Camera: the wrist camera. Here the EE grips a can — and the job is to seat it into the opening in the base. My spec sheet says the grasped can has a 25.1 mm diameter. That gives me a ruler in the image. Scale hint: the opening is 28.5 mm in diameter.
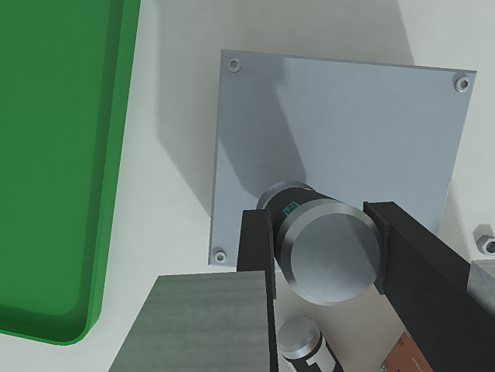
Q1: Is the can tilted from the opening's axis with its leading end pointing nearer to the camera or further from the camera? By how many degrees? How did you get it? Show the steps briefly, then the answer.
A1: Leading end at [292, 217]
30 mm back along its center line: [316, 239]
If it were straight, that would be at [304, 252]
The difference has a component of 7.8 px nearer to the camera
At about 3.29 px/mm, that's 7.8 / 3.29 = 2.4 mm
Its tail end leans asin(2.4 / 30) = 5° that way, so its leading end points further from the camera
Final answer: further, 5°
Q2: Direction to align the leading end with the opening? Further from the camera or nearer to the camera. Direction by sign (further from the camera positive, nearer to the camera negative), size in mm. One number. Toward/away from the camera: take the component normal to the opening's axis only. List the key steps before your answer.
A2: Leading end at [292, 217], opening at [290, 214]
Gap along the axis ≈ 8.3 mm
Pushed straight in, it lands at [290, 211]
Its miss has a component of 3.2 px nearer to the camera
Scale that way ≈ 2.33 px/mm
Offset = 3.2 / 2.33 = 1.4 mm
Final answer: 1.4
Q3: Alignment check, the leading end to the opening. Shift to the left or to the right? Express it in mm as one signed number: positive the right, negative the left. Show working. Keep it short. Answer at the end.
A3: Leading end at [292, 217], opening at [290, 214]
Gap along the axis ≈ 8.3 mm
Pushed straight in, it lands at [290, 211]
Its miss has a component of 1.2 px to the right
Scale that way ≈ 2.45 px/mm
Offset = 1.2 / 2.45 = 0.5 mm
Final answer: -0.5
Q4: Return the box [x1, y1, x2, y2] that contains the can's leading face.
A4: [265, 190, 319, 244]
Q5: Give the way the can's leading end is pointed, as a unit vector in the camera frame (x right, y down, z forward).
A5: [-0.07, -0.10, 0.99]
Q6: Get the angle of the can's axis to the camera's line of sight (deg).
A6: 17°
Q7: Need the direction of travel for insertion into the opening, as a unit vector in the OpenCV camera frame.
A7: [0.03, -0.22, 0.98]
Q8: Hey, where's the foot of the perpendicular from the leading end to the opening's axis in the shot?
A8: [292, 221]
